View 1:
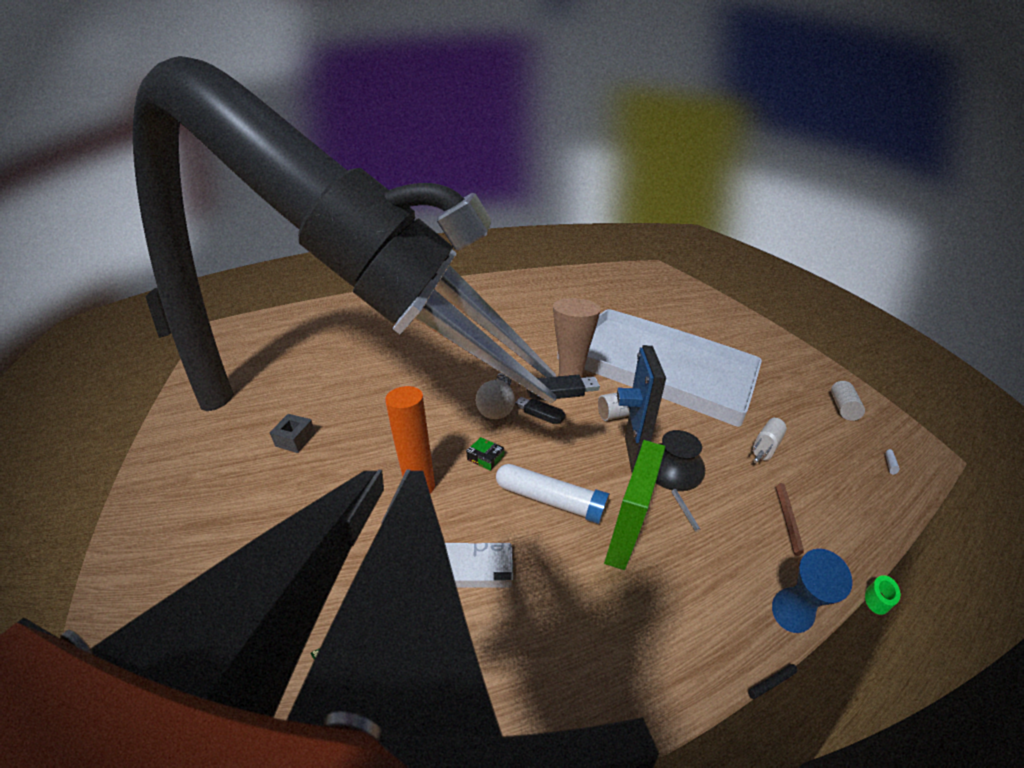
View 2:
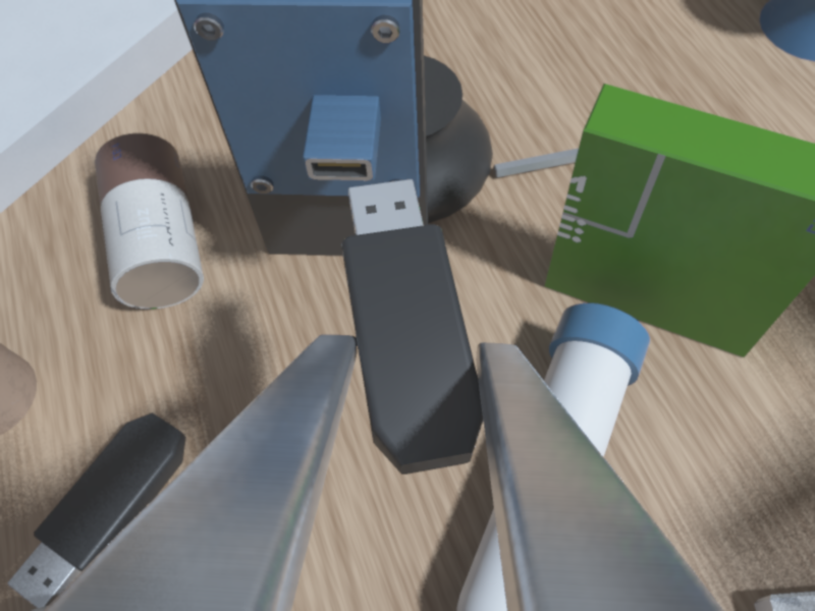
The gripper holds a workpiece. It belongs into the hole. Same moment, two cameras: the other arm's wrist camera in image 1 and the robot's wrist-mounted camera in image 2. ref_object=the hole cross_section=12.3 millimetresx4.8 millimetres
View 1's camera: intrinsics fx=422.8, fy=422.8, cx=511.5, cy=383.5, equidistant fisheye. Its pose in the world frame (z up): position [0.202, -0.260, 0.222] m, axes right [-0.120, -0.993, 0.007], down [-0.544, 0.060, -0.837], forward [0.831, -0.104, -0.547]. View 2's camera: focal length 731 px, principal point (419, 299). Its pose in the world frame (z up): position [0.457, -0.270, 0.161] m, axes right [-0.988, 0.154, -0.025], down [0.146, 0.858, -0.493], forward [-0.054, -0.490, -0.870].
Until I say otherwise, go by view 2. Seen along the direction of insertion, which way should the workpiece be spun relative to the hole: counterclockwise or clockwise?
It should be spun counterclockwise.
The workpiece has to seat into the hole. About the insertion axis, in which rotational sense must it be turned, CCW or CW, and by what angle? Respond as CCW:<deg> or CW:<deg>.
CCW:3
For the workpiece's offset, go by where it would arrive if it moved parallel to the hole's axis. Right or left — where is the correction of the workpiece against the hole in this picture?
Left
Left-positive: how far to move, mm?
8.8 mm
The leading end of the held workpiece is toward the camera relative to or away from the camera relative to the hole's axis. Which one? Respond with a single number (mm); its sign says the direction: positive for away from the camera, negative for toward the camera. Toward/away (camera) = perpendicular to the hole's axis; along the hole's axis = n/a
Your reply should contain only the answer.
-20.9
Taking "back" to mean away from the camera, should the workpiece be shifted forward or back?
back
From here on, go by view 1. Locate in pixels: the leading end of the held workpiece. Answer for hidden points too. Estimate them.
(597, 383)
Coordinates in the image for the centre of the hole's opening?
(618, 396)
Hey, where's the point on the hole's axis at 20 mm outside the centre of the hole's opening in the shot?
(593, 395)
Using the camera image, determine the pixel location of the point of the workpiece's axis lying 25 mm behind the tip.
(565, 386)
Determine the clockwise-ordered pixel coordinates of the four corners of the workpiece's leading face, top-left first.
(595, 376), (600, 385), (599, 390), (594, 381)
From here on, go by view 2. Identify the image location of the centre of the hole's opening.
(339, 169)
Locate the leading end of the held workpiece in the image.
(380, 190)
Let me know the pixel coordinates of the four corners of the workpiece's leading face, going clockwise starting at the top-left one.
(348, 187), (412, 178), (412, 193), (349, 201)
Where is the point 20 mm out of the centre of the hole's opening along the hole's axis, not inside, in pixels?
(329, 243)
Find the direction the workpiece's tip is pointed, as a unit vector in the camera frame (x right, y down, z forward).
[-0.18, -0.86, 0.47]
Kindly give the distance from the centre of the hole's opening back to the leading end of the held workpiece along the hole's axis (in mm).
20.4
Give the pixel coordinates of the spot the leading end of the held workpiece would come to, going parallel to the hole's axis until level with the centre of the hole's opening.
(388, 109)
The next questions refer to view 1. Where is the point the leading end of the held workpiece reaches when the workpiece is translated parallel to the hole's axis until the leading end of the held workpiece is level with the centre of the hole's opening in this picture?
(623, 385)
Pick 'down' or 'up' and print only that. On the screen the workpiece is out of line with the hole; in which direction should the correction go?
down
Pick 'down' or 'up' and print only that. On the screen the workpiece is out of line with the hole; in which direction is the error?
up
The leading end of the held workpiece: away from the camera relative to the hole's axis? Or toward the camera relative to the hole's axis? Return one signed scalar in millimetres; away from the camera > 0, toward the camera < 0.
-20.7
